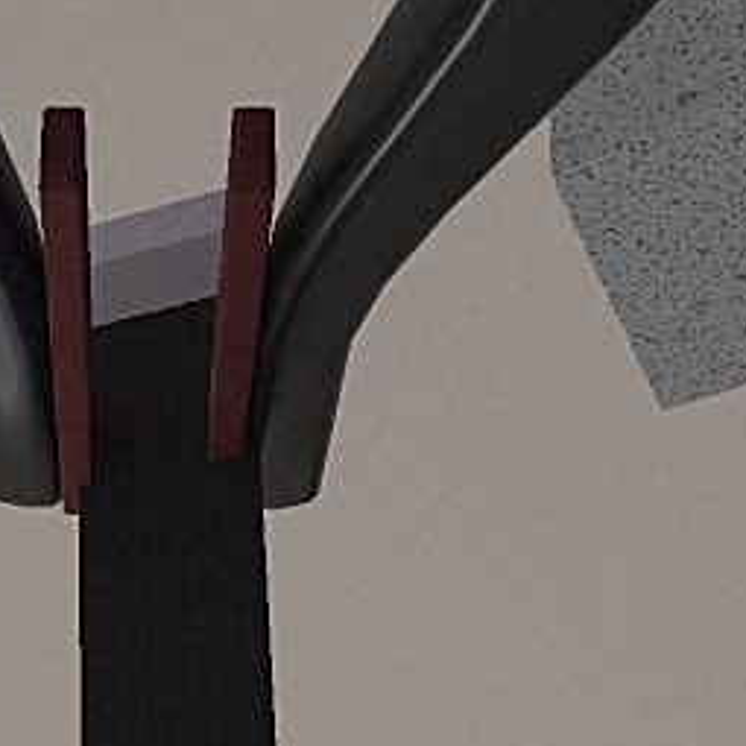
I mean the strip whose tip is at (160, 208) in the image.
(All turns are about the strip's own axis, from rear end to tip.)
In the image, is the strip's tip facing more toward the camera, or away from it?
Away
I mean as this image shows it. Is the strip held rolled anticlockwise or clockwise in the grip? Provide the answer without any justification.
Anticlockwise
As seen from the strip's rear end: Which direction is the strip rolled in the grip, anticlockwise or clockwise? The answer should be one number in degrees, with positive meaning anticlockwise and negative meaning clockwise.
16.8
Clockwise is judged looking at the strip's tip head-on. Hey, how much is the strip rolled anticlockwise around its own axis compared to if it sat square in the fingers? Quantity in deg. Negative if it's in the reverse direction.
-16.8
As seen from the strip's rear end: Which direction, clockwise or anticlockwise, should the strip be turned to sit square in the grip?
Clockwise
